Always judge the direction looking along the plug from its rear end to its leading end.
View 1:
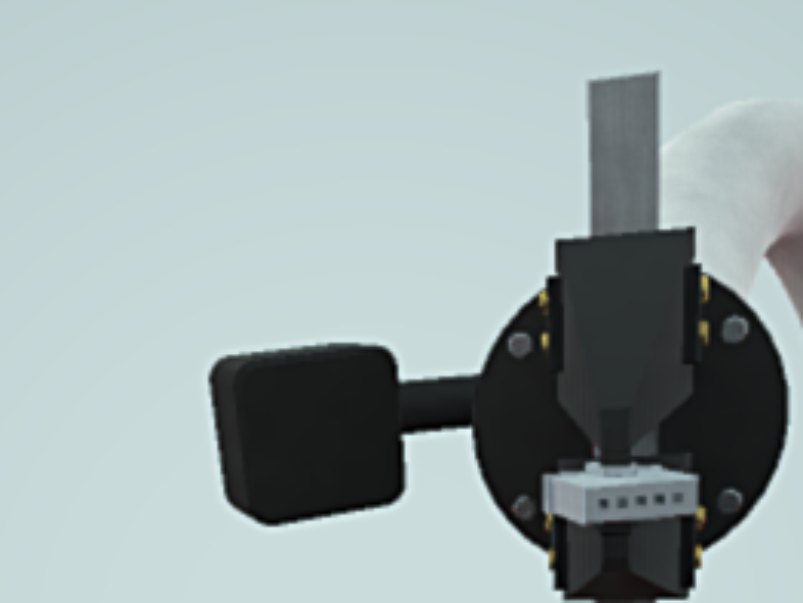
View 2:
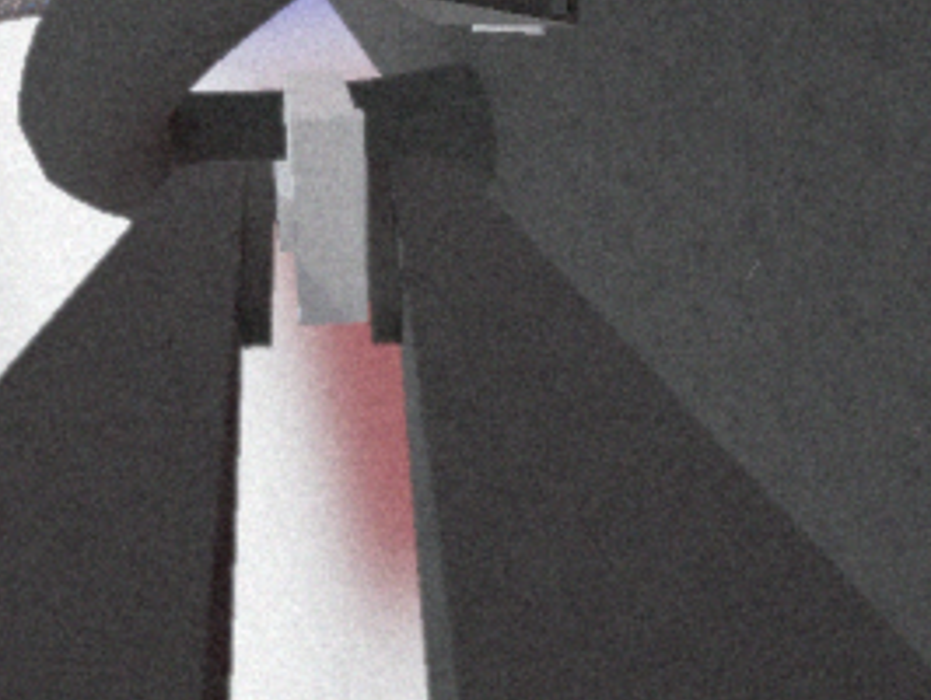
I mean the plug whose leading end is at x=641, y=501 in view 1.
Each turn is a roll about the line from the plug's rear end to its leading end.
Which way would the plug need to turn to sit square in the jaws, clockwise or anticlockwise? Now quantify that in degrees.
Clockwise, 0.6 degrees
